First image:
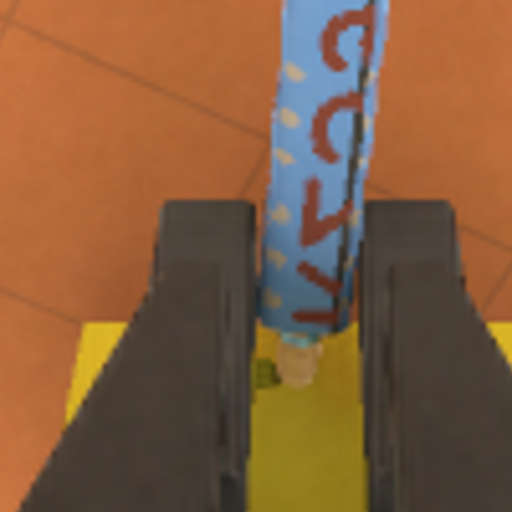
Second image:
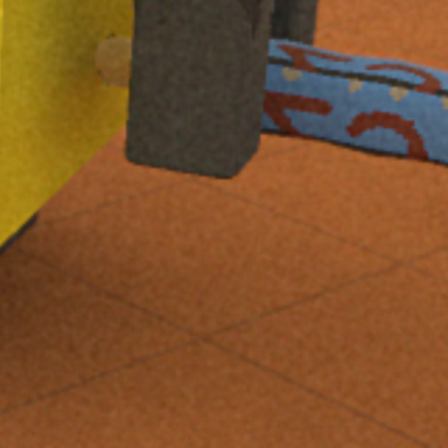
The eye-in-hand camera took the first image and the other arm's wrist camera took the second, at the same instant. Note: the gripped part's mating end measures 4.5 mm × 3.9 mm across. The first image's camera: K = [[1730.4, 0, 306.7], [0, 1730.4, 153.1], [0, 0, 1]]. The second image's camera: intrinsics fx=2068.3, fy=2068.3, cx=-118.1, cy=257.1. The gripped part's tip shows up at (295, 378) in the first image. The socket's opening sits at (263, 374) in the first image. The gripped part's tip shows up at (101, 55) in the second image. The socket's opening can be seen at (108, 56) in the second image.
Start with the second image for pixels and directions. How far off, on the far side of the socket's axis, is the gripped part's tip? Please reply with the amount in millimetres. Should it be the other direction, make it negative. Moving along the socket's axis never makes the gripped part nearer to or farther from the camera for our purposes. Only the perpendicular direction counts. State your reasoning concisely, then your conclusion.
The second image: tip at (101, 55), socket at (108, 56)
The first image: tip at (295, 378), socket at (263, 374)
Let g be the gap along the axis, d the offset away from the second image's camera, and s the offset downward in the second image
s ≈ 0.0 mm
In the second image it looks -0.7 mm out along the axis: 0.96 g + 0.29 d = -0.7
In the first image it looks 3.1 mm across the axis (right is positive): -0.94 d + 0.35 s = 3.1
Solving: g = 0.3 mm, d = -3.3 mm
Answer: -3.3
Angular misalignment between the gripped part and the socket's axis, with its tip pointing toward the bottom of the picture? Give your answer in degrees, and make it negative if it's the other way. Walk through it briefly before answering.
Tip at (101, 55)
30 mm back along its center line: (416, 113)
If it were straight, that would be at (424, 103)
The difference has a component of 10.9 px toward the bottom of the picture
At about 11.5 px/mm, that's 10.9 / 11.5 = 0.9 mm
Its back end leans asin(0.9 / 30) = 2° that way, so its tip points toward the top of the picture
Answer: -2
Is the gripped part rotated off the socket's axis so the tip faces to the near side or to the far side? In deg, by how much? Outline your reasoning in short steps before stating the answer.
If it were straight, the gripped part would be seen about 73° from end-on
It's seen about 68° from end-on
Its back end leans 73 - 68 = 5° to the near side, so its tip points to the far side
Answer: far side, 5°
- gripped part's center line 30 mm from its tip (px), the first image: (325, 96)
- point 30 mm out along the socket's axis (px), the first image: (259, 93)
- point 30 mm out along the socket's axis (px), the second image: (426, 104)
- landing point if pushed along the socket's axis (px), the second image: (98, 54)
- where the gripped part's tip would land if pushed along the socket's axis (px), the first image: (295, 381)
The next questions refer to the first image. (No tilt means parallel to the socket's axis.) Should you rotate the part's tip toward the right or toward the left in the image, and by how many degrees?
Toward the right, 5°
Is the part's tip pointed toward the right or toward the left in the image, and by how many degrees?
Toward the left, 5°
